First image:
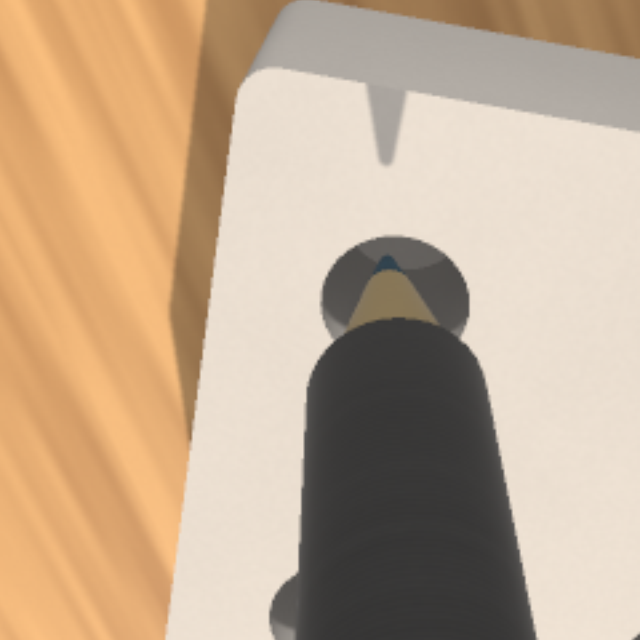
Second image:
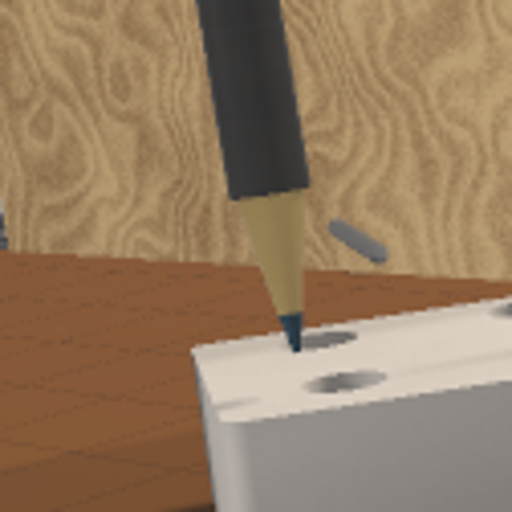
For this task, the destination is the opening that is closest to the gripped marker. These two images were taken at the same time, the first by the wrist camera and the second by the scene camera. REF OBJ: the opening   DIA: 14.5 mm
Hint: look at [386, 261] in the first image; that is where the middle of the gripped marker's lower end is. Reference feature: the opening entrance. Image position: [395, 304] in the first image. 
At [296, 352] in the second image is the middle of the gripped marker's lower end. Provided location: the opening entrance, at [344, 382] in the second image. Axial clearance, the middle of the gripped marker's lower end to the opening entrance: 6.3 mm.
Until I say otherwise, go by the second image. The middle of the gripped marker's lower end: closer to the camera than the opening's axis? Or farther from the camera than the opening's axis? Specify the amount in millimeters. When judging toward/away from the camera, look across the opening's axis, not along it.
closer, 2.3 mm

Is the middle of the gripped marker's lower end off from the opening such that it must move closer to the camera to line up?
no

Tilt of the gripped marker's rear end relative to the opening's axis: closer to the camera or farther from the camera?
farther

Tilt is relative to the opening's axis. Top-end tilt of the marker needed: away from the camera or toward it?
The top end needs tilting 5° toward the camera.

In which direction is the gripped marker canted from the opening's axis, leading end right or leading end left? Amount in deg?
right, 2°

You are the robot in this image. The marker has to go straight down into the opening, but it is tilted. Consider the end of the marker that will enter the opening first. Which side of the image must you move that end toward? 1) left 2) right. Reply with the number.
1

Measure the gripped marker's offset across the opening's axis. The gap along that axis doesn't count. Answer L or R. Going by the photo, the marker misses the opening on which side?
L

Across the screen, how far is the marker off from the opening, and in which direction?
6.9 mm to the left
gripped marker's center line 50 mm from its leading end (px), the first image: [412, 601]
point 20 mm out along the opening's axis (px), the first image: [383, 407]
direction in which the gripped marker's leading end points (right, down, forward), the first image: [-0.09, -0.36, 0.93]
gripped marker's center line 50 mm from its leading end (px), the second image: [244, 42]
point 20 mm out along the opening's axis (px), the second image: [327, 259]
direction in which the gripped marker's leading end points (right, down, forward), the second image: [0.17, 0.98, 0.04]
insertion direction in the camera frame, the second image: [0.14, 0.98, 0.13]
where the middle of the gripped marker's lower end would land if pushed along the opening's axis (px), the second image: [302, 390]
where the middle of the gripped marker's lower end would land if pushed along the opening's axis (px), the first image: [390, 235]

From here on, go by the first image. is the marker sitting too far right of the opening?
no

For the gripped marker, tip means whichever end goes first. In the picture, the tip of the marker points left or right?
left
